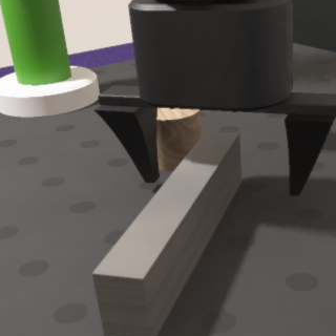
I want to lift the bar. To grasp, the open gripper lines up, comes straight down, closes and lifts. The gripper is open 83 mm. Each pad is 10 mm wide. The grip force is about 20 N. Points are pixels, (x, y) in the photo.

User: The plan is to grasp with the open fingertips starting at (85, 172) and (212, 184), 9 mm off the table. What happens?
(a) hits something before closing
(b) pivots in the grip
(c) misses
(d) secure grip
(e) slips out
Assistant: a
